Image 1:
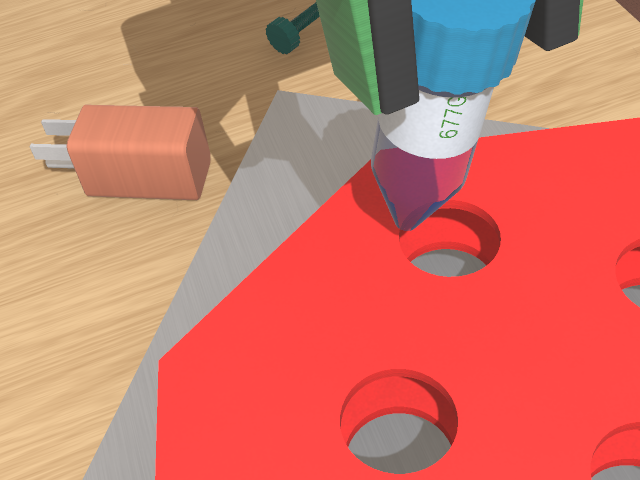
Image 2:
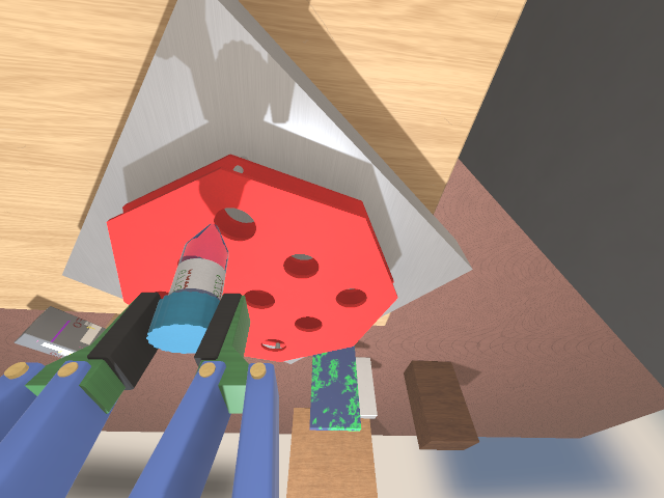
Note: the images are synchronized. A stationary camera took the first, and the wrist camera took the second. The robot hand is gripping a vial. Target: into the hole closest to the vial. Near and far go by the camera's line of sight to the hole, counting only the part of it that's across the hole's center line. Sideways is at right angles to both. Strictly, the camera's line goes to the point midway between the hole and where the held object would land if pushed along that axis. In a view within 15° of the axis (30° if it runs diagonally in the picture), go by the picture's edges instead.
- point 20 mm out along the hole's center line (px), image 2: (225, 247)
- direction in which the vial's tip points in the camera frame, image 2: [-0.13, -0.74, 0.66]
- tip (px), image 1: (406, 222)
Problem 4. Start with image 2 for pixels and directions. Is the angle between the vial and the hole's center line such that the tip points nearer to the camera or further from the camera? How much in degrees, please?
nearer, 1°
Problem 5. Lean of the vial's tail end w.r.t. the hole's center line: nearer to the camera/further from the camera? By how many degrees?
further, 1°
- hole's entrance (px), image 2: (235, 225)
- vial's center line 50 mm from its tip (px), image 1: (445, 53)
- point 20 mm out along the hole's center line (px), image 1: (451, 178)
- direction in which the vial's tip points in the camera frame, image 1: [-0.08, 0.63, 0.78]
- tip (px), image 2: (213, 227)
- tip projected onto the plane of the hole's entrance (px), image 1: (406, 241)
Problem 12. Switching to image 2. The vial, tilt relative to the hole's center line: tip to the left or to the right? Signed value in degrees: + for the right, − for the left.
-9
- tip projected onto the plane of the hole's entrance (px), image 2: (216, 219)
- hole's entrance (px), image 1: (449, 236)
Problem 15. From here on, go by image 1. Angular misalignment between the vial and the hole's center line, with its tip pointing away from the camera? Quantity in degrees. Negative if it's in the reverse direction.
1
